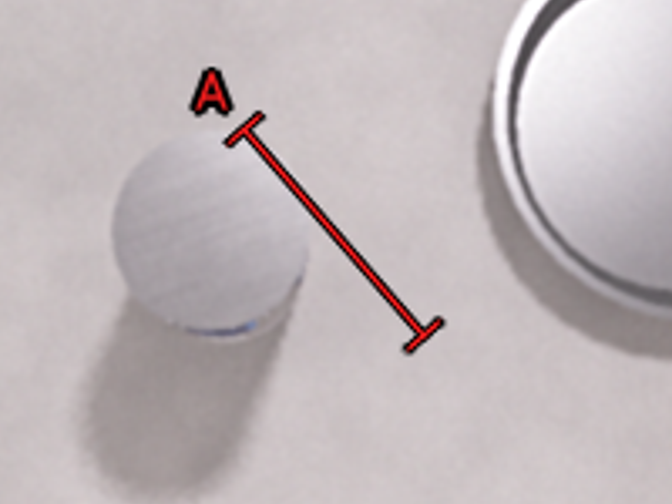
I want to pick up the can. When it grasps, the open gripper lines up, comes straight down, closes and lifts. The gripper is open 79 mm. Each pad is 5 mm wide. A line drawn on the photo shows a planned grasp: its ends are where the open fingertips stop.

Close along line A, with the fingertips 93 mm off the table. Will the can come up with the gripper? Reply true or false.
false
